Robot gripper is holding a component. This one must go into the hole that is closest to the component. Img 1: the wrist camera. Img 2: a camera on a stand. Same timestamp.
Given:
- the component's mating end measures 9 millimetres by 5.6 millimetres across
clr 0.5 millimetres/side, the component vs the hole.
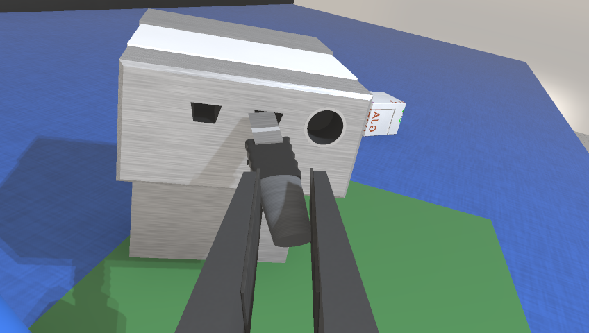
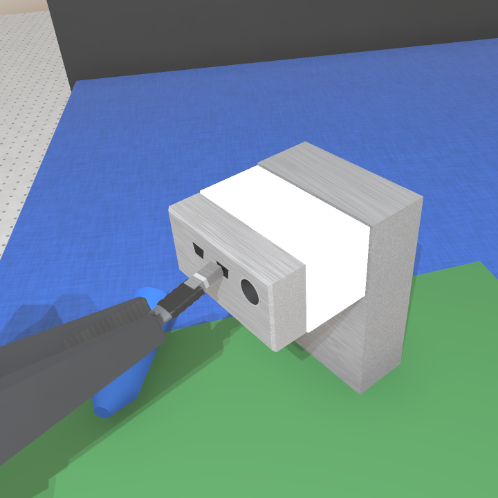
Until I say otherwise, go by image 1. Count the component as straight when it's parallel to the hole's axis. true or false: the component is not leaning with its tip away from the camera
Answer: true

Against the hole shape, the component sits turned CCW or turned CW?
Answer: CCW

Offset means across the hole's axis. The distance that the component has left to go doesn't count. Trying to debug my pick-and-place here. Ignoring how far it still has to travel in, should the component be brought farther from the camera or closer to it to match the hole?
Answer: Farther

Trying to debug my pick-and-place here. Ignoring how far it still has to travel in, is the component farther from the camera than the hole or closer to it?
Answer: Closer

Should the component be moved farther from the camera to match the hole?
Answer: Yes

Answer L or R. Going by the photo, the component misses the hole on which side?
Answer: L

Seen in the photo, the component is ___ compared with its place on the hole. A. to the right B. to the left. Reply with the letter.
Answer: B

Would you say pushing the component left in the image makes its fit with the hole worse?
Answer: Yes
